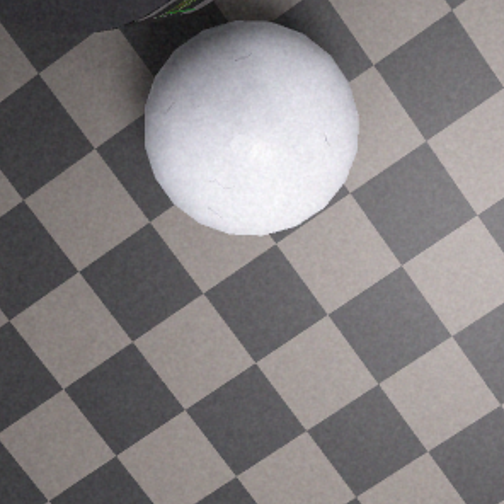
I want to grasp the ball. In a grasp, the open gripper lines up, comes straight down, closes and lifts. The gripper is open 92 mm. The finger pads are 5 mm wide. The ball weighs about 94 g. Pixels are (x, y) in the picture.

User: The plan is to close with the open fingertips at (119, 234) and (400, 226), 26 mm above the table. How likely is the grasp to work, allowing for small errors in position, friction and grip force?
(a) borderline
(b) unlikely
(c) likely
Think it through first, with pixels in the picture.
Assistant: Way in: clear.
The fingers overlap it by 16 mm from their tips.
They only catch its edge, so the first finger pushes it aside.
Answer: b
